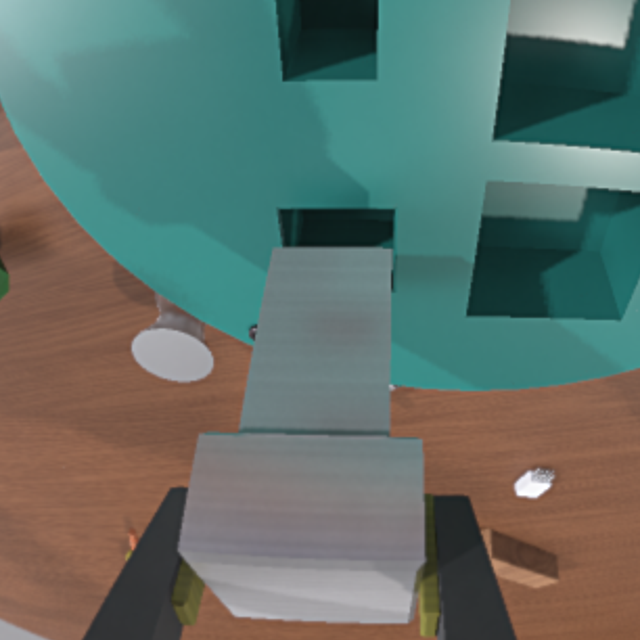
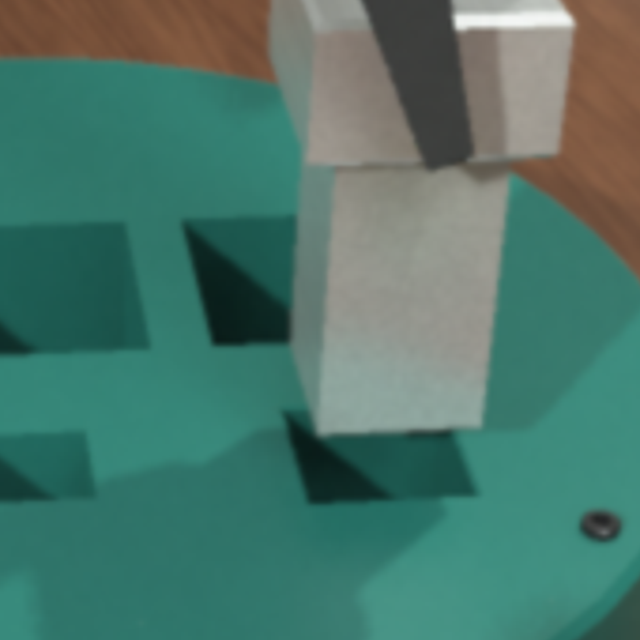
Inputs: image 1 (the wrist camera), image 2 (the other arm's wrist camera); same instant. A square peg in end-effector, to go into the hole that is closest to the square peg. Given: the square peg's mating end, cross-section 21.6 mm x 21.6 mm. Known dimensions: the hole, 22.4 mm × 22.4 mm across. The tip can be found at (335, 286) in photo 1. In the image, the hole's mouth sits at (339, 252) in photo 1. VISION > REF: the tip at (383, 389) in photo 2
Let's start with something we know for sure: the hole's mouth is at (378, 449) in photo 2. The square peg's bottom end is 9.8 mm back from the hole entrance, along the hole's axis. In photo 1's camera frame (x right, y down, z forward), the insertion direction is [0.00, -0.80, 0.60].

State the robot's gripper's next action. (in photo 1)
It's lined up and straight, so guide it straight in.
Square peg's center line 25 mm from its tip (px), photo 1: (325, 393)
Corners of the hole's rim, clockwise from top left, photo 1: (279, 210), (395, 210), (393, 291), (291, 290)
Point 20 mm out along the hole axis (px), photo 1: (332, 326)
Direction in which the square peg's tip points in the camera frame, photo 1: [0.00, -0.80, 0.60]
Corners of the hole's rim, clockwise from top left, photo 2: (283, 407), (441, 400), (477, 493), (310, 502)
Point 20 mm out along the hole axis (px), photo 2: (388, 324)
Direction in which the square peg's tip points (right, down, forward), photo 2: [-0.03, 0.84, 0.54]
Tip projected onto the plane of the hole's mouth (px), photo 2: (377, 450)
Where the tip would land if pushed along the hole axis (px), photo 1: (338, 252)

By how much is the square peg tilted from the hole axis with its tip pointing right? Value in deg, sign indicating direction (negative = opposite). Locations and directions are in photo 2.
0
